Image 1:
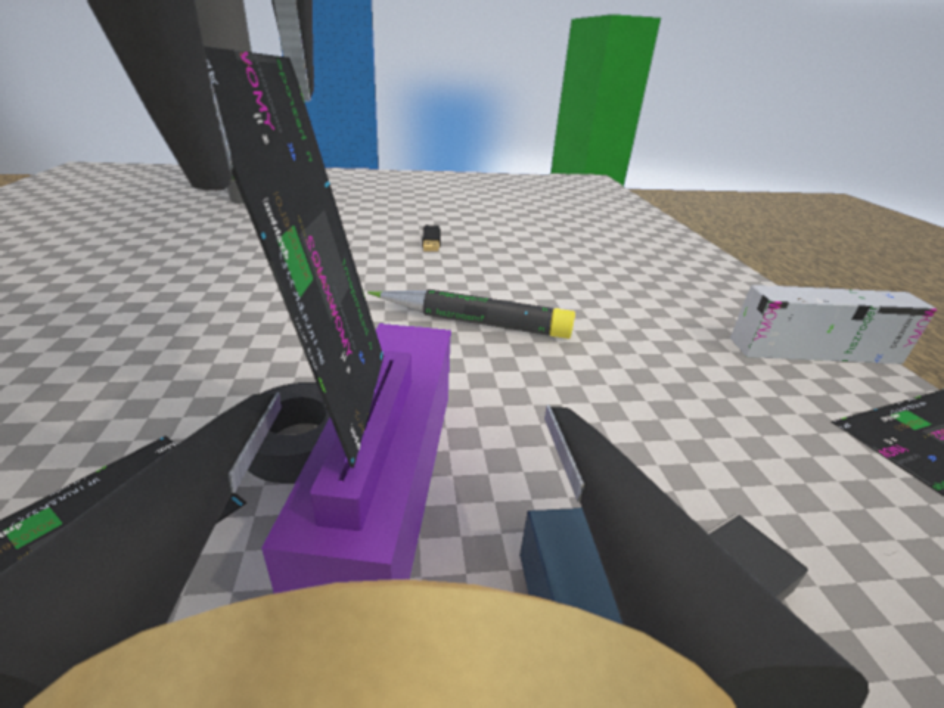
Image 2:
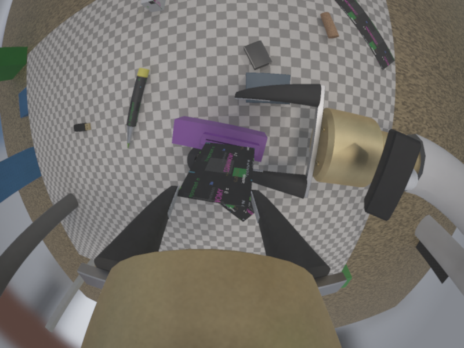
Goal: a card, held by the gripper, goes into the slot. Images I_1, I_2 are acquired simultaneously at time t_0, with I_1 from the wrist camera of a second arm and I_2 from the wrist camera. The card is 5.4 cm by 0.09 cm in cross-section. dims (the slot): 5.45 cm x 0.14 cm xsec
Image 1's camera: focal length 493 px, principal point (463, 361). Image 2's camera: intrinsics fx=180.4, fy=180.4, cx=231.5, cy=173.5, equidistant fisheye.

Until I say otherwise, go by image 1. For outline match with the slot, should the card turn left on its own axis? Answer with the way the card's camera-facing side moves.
yes

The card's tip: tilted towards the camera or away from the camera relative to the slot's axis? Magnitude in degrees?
towards, 6 degrees

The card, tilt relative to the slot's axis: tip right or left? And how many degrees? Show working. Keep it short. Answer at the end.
Tip at (370, 403)
50 mm back along its center line: (310, 230)
If it were straight, that would be at (358, 230)
The difference has a component of 49.3 px left
At about 4.45 px/mm, that's 49.3 / 4.45 = 11.1 mm
Its tail end leans asin(11.1 / 50) = 13° that way, so its tip points right
Final answer: right, 13 degrees
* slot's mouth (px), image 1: (370, 410)
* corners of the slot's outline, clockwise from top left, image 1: (389, 360), (393, 361), (344, 477), (339, 477)
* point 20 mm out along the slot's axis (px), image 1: (366, 350)
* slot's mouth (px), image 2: (230, 144)
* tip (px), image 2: (230, 145)
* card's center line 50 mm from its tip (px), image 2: (221, 172)
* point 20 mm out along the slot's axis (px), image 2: (228, 149)
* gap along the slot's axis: 2.5 mm
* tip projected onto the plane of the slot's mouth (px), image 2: (230, 144)
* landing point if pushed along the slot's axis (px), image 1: (370, 410)
